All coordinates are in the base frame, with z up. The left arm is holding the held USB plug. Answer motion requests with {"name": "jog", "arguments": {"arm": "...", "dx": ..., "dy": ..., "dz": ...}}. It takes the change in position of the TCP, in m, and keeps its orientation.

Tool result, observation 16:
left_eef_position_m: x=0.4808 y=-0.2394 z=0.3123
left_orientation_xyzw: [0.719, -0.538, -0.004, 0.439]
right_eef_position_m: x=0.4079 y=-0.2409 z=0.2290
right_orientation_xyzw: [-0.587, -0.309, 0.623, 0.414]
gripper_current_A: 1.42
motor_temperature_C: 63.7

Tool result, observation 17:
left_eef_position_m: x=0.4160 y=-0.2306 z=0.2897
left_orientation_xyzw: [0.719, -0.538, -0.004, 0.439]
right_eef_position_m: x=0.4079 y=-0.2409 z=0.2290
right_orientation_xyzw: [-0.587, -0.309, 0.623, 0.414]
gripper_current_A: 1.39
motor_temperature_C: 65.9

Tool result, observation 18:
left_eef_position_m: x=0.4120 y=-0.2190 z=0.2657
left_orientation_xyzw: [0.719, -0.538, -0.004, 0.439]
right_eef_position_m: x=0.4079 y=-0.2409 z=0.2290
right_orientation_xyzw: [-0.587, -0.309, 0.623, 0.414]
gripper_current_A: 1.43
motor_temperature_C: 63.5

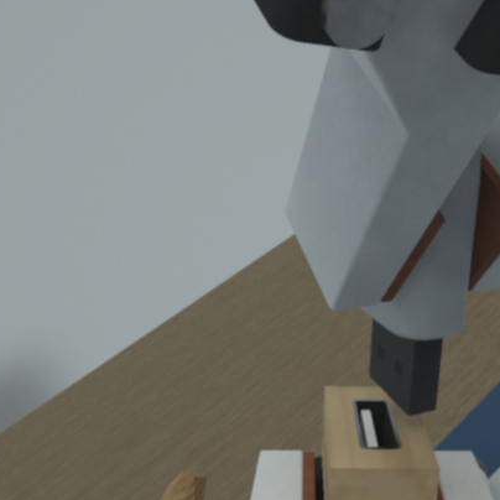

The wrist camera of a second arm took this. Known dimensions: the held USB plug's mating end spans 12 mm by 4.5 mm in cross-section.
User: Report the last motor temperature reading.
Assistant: 63.5 C
